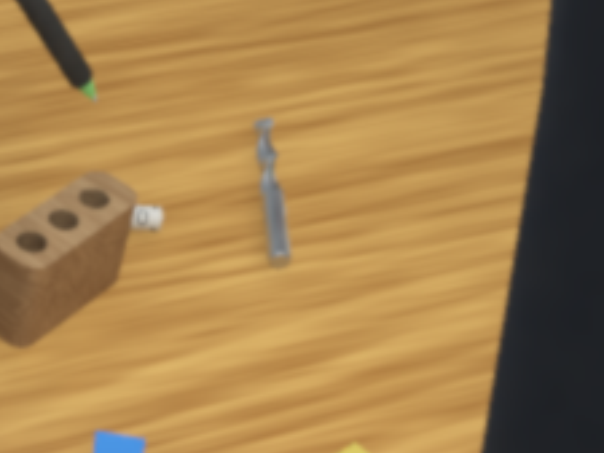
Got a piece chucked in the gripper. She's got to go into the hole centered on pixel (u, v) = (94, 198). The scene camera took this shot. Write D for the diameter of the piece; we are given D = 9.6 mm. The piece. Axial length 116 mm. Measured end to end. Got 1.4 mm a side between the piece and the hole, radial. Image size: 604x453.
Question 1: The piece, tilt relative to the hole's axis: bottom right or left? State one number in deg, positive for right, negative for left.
25
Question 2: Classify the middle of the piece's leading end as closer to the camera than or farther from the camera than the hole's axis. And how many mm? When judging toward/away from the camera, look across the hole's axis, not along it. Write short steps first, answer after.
Bottom at [96, 101], hole at [94, 198]
Gap along the axis ≈ 40.6 mm
Pushed straight in, it lands at [79, 182]
Its miss has a component of 12.6 px farther from the camera
Scale that way ≈ 1.61 px/mm
Offset = 12.6 / 1.61 = 7.8 mm
Answer: farther, 7.8 mm
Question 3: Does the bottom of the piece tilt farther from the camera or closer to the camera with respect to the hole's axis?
farther
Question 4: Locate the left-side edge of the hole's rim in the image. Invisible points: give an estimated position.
[79, 195]
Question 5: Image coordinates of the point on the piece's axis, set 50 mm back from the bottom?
[50, 29]
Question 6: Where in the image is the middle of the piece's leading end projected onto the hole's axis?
[112, 116]
